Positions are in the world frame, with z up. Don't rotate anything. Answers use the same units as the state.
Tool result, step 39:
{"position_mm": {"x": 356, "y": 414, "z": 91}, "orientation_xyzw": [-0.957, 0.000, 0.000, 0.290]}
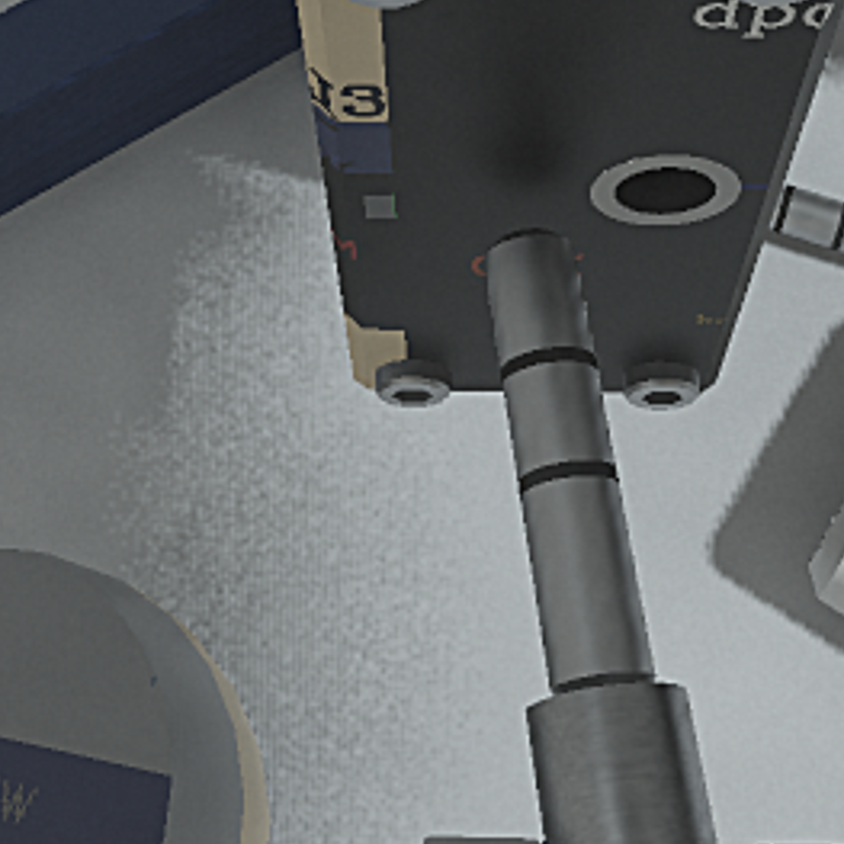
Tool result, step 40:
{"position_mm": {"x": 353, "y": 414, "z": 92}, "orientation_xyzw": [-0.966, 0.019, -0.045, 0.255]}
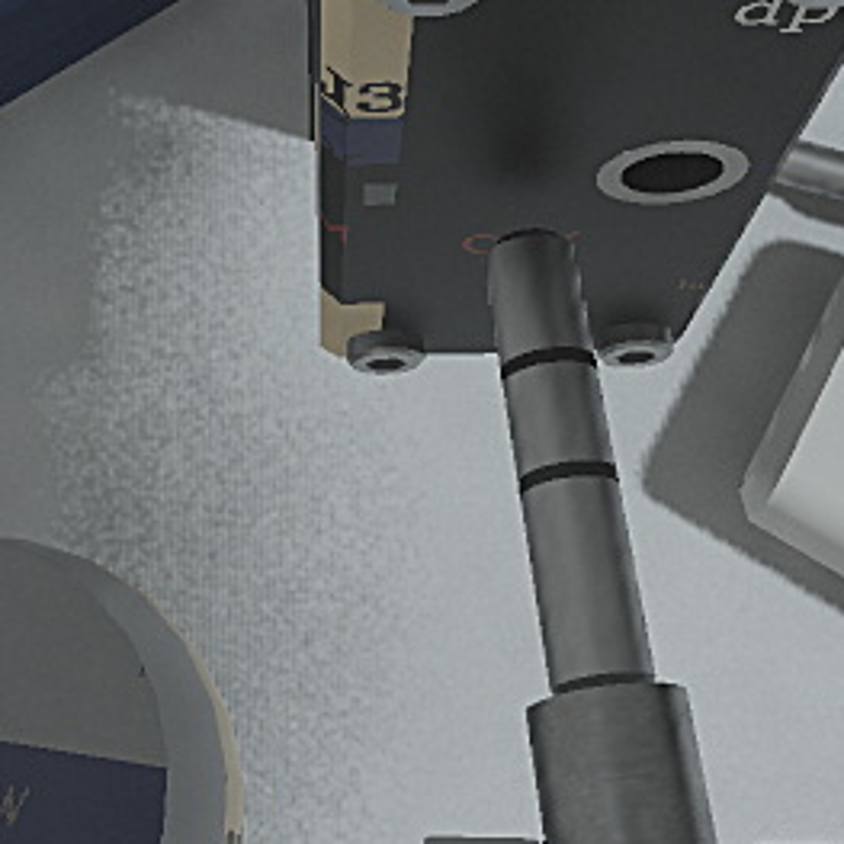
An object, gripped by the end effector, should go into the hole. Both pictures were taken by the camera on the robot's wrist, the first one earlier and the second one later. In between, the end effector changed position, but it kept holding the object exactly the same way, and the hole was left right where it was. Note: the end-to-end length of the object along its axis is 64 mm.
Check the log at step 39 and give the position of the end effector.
{"x": 356, "y": 414, "z": 91}
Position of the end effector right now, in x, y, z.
{"x": 353, "y": 414, "z": 92}
